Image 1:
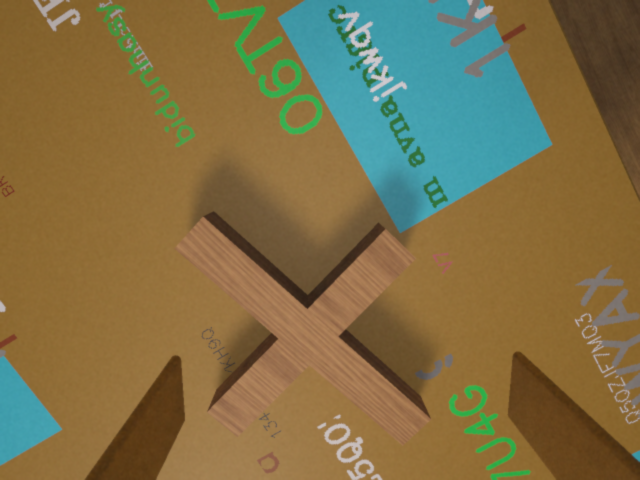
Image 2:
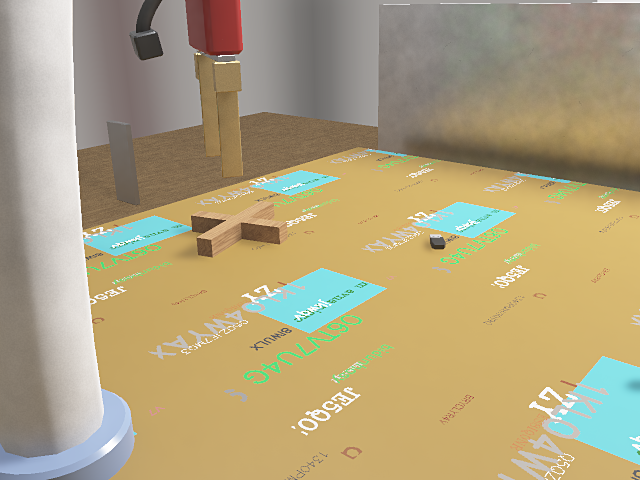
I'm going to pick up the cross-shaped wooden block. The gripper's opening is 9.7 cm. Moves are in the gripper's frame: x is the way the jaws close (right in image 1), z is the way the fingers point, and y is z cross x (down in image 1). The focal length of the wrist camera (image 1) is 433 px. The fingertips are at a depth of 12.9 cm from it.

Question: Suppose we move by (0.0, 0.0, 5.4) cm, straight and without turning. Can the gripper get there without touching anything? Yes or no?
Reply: Yes

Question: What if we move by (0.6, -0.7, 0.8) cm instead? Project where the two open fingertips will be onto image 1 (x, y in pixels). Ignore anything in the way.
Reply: (210, 355) and (518, 351)

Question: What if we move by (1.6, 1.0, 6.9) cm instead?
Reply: (264, 329) and (476, 327)
